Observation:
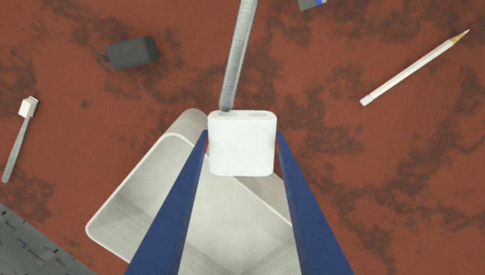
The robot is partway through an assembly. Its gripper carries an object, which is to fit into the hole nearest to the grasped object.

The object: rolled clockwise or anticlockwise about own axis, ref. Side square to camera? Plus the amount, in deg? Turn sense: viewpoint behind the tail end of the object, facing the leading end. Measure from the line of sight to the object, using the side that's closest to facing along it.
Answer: Can't tell exactly from this view: probably between 9° clockwise and 22° anticlockwise. I'd look again from closer, or from another side.

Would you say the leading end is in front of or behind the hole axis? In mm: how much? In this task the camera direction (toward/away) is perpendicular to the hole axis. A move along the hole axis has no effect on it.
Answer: 4.8 mm behind

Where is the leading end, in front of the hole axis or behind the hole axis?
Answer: Behind

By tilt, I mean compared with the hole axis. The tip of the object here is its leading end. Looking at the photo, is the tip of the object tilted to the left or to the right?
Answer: To the left.

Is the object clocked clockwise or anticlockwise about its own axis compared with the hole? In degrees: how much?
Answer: Can't tell exactly from this view: somewhere between 31° clockwise and 0°. A closer look or another angle would help.
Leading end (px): (224, 110)
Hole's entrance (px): (227, 114)
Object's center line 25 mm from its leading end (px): (233, 70)
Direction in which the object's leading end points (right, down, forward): [-0.24, 0.89, 0.38]

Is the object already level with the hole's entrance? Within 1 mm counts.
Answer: Yes
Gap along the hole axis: 0.8 mm
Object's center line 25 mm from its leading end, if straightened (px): (223, 69)
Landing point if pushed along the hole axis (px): (224, 111)
